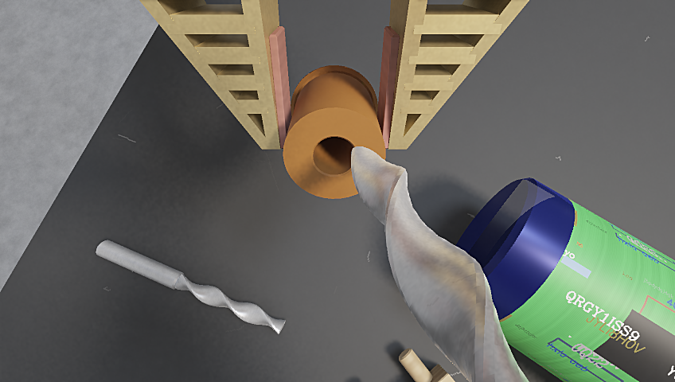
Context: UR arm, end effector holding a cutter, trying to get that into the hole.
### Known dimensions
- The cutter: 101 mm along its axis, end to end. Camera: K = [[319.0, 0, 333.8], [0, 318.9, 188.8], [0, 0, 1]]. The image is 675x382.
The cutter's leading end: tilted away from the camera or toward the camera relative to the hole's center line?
Away
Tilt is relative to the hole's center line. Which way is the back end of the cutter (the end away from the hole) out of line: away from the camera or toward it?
Toward it
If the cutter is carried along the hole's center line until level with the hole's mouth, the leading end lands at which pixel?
(365, 141)
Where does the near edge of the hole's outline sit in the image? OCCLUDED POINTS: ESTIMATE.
(332, 137)
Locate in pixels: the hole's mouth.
(334, 157)
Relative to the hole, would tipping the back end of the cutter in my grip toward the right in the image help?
No
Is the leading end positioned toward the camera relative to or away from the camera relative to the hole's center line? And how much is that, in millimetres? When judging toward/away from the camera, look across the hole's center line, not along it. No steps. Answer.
3.0 mm toward
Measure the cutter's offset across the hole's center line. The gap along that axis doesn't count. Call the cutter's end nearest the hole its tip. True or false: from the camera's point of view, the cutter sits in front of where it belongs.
True
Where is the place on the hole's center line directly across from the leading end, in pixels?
(334, 178)
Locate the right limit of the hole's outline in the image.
(355, 155)
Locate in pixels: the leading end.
(369, 161)
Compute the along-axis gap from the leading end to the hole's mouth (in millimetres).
8.5
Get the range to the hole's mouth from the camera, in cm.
6.9 cm
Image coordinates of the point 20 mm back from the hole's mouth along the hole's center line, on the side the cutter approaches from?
(334, 216)
